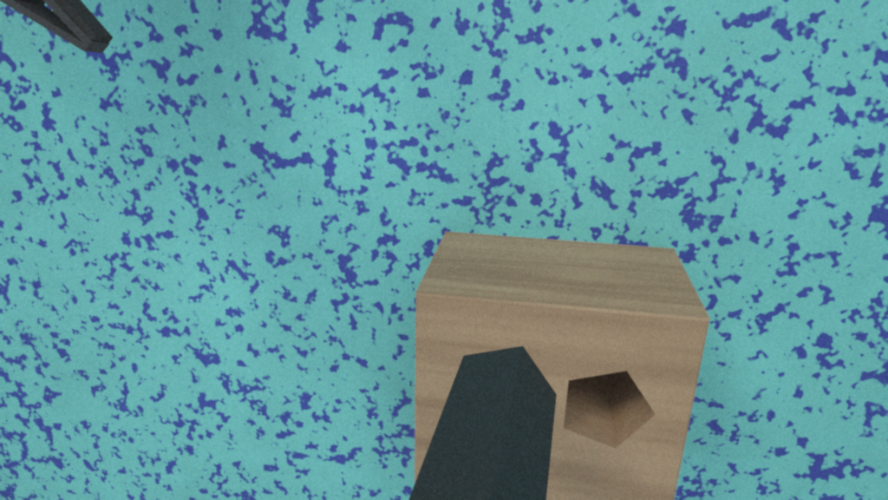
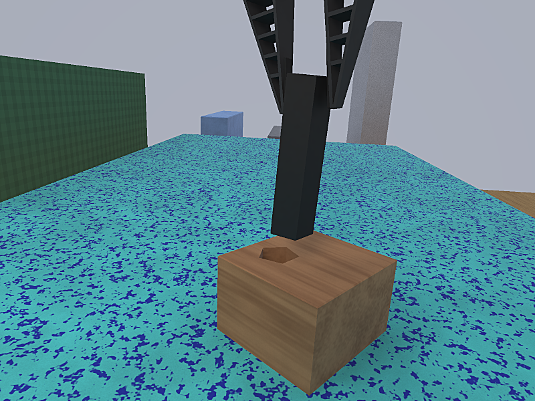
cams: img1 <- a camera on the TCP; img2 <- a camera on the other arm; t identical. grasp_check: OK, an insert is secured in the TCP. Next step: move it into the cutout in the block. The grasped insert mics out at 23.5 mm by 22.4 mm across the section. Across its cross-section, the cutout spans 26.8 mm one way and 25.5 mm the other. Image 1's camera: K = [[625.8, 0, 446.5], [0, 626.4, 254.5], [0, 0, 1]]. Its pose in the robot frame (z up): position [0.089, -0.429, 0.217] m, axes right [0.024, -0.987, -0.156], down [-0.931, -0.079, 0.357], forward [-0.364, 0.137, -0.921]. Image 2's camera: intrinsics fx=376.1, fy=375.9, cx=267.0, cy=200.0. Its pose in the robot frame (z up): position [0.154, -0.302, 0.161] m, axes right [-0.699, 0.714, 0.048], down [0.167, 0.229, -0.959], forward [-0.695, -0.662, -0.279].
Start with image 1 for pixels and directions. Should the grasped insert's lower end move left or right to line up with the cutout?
Right
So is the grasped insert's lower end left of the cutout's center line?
Yes
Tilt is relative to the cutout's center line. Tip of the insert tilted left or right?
Right
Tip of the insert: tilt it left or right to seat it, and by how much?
Left by 3°
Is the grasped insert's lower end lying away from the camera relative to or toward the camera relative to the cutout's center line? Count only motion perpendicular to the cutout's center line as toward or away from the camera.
Toward
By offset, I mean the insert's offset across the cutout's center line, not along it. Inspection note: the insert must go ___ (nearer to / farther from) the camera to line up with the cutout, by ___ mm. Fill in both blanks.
Farther from, 26.6 mm
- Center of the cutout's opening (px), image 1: (605, 408)
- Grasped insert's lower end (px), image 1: (504, 386)
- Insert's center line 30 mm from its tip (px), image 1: (484, 469)
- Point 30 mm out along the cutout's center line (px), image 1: (615, 479)
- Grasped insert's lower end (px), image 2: (290, 231)
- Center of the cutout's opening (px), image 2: (278, 254)
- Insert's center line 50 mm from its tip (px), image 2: (301, 140)
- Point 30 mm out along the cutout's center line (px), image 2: (280, 211)
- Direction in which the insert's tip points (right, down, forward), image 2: [-0.09, 0.94, 0.32]
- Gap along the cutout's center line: 30.5 mm
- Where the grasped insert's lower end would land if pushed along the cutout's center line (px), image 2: (286, 281)
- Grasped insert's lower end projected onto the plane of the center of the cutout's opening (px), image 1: (512, 327)
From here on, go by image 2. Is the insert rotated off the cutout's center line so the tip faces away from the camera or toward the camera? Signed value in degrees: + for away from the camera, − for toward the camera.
2
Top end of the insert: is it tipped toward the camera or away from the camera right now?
toward
